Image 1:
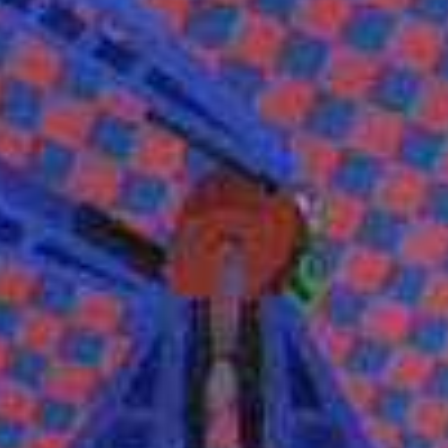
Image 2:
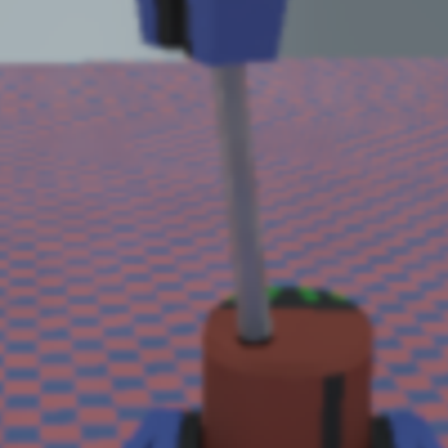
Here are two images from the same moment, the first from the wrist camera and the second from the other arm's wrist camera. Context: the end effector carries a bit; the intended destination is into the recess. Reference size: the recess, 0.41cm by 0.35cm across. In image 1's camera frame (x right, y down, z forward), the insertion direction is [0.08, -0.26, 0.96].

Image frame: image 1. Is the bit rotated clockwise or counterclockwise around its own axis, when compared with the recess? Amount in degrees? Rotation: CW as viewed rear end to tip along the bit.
Can't tell exactly from this view: probably between 25° clockwise and 17° counterclockwise. I'd look again from closer, or from another side.
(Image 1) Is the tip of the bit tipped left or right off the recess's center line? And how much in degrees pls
left, 2°
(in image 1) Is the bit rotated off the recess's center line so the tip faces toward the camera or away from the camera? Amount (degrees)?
away, 5°
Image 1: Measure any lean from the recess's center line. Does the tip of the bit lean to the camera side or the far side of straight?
It leans to the far side, by 5°.
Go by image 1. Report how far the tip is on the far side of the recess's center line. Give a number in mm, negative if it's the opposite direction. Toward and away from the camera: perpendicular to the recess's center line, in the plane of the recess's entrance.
0.1
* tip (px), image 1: x=228, y=249
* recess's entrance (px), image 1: x=228, y=247
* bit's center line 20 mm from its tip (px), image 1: x=225, y=301
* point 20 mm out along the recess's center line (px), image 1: x=217, y=311
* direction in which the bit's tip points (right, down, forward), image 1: [0.02, -0.18, 0.98]
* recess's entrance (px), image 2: x=254, y=338
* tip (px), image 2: x=255, y=335
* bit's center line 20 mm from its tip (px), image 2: x=238, y=163
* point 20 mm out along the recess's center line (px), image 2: x=256, y=166
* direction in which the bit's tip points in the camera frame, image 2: [0.09, 0.94, 0.33]
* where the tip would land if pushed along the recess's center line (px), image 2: x=255, y=337
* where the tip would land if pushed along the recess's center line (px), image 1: x=228, y=248
